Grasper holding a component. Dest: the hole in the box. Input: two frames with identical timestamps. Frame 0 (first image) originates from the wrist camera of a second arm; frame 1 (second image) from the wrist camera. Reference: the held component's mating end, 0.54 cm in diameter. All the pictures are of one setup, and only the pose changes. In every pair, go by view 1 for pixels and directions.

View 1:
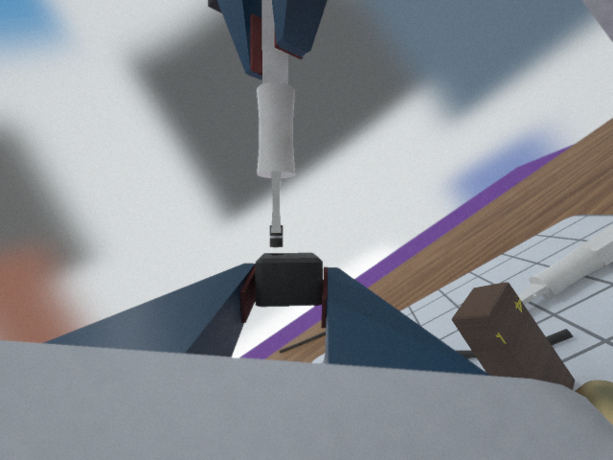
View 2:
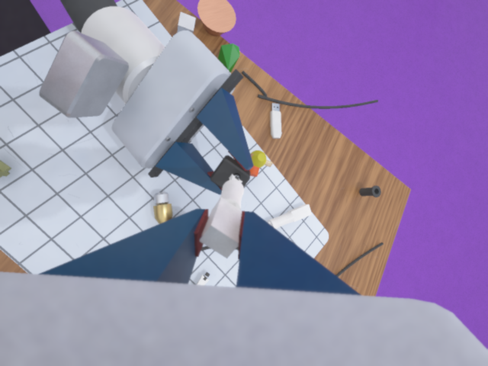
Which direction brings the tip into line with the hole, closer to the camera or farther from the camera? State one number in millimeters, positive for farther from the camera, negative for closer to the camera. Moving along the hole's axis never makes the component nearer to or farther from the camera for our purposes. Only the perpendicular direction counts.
0
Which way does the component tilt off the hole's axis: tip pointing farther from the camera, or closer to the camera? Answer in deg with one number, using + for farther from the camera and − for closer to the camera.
0
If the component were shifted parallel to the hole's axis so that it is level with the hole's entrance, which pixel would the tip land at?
(276, 254)

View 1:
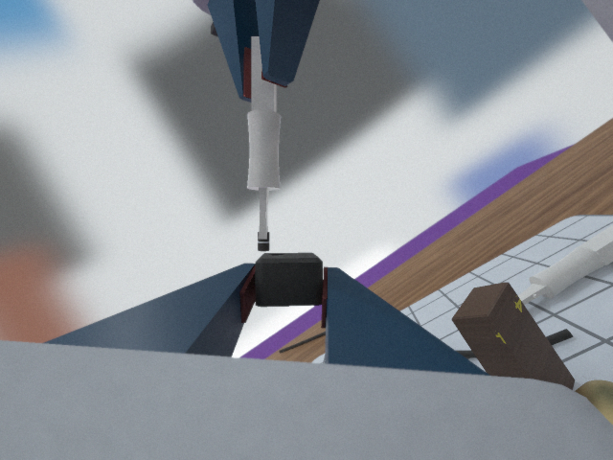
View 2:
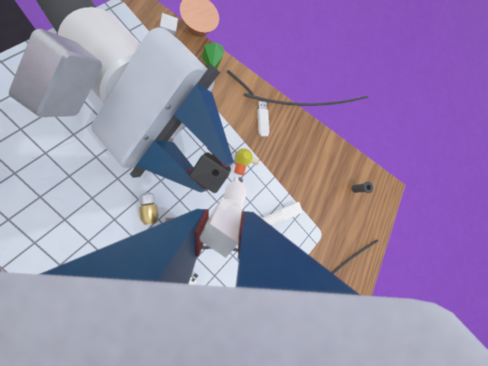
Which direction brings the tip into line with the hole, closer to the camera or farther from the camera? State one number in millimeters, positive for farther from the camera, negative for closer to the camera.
-20
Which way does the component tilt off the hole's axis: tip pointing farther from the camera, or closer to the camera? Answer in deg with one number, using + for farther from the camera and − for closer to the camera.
2
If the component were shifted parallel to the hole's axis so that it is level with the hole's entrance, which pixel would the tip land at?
(263, 251)

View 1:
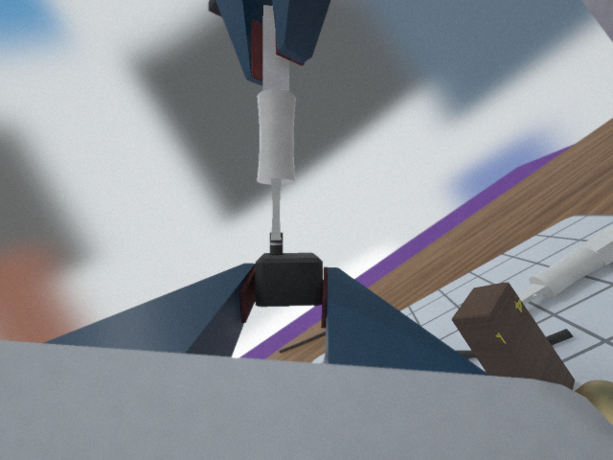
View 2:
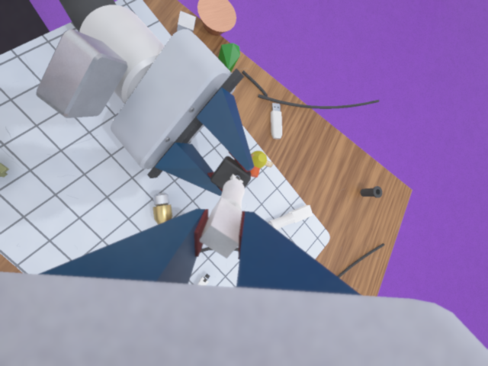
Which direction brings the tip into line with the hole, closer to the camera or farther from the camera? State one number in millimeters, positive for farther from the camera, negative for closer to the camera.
0
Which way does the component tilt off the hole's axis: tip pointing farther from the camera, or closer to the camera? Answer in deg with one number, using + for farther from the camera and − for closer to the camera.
0
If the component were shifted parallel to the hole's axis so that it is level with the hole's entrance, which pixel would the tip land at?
(276, 254)

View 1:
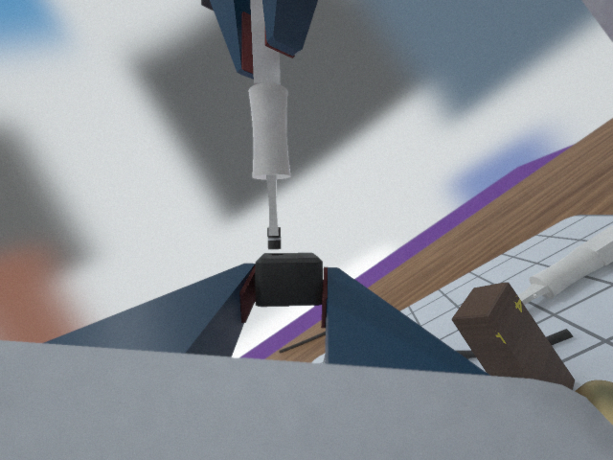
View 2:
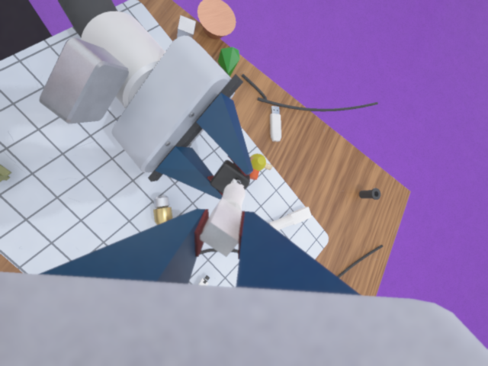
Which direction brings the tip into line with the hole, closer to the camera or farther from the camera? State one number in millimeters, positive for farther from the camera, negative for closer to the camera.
-1
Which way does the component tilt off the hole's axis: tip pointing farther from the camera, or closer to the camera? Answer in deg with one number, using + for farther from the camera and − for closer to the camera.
3
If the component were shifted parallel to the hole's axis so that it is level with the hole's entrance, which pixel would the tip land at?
(274, 254)
